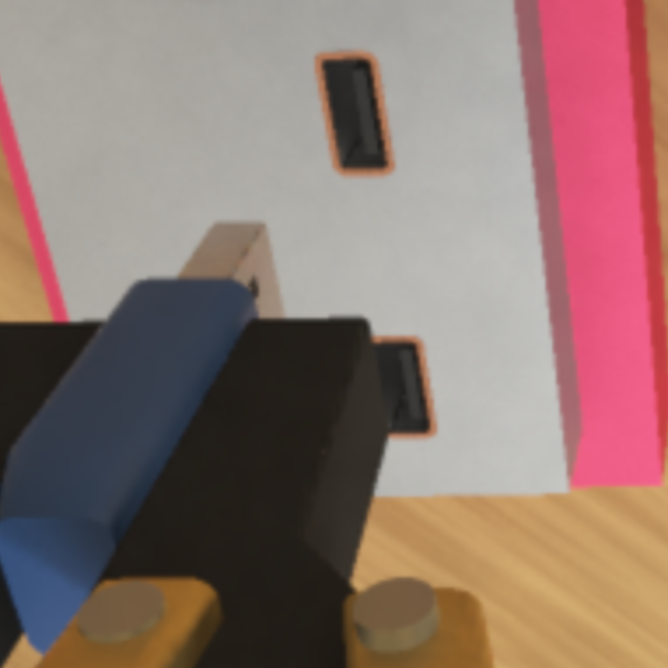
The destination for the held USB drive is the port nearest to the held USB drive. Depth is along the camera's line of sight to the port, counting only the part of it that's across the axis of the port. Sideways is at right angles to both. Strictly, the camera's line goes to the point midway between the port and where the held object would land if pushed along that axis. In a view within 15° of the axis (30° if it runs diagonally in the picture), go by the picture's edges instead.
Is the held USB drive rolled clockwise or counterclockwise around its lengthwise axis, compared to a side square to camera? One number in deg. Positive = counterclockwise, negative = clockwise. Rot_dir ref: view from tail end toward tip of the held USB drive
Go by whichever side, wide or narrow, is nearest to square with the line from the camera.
36
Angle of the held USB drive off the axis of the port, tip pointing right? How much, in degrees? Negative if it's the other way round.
0
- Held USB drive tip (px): [253, 283]
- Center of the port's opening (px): [355, 115]
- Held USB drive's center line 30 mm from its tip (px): [125, 495]
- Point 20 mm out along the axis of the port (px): [303, 200]
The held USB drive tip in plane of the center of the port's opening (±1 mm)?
No
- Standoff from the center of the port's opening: 35.8 mm
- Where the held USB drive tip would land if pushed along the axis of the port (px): [354, 115]
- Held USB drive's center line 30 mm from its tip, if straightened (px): [125, 495]
